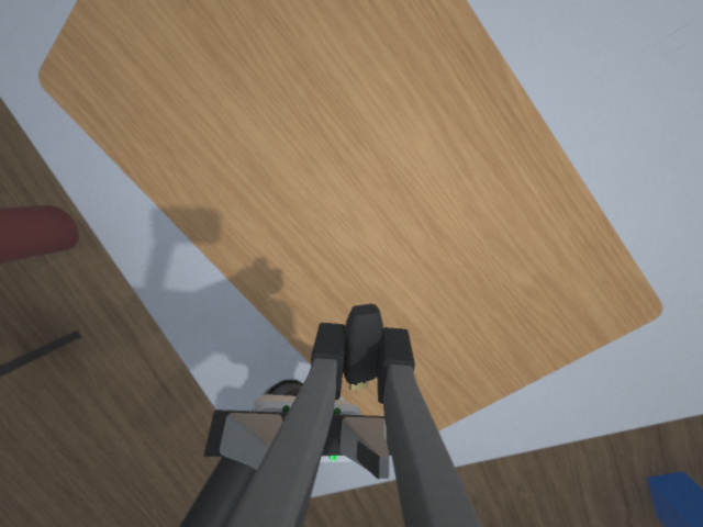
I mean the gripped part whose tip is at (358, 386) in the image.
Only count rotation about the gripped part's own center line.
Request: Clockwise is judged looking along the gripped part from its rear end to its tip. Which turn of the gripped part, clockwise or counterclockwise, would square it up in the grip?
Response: Clockwise
